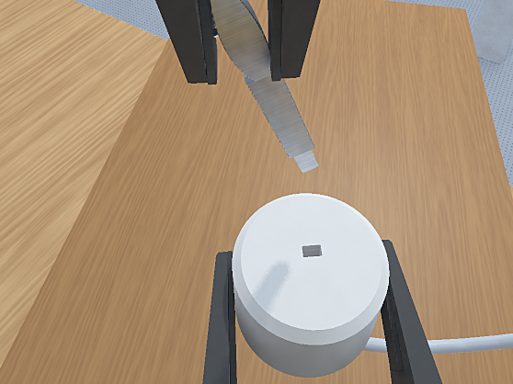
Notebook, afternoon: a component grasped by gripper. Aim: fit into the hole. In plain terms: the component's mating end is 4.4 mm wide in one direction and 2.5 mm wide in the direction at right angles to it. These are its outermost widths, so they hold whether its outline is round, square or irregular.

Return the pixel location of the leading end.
[309, 167]
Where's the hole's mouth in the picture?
[311, 250]
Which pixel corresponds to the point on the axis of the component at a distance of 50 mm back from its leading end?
[251, 52]
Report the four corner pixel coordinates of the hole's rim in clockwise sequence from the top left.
[301, 246], [320, 244], [322, 255], [303, 257]
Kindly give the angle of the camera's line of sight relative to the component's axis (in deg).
25 degrees
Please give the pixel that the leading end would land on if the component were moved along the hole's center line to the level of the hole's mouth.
[304, 214]
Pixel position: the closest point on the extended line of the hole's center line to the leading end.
[318, 204]
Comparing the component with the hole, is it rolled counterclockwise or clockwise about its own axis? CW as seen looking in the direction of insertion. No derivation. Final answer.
Counterclockwise
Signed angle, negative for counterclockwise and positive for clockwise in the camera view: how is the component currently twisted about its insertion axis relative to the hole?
-12°
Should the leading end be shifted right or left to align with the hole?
Right
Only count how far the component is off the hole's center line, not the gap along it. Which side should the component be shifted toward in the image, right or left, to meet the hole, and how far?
Right, 3.1 mm
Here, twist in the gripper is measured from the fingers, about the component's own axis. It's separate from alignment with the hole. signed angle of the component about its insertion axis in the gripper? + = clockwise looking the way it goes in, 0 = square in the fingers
-14°
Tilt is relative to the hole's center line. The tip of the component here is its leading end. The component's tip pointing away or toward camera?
away
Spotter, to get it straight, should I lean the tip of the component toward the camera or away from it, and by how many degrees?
Toward the camera, 17°
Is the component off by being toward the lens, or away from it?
Away from the lens, 10.4 mm.
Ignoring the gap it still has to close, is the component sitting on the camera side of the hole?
No
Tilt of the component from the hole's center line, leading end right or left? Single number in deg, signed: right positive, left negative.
13
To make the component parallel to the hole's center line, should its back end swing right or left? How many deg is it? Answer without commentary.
Right, 13 degrees
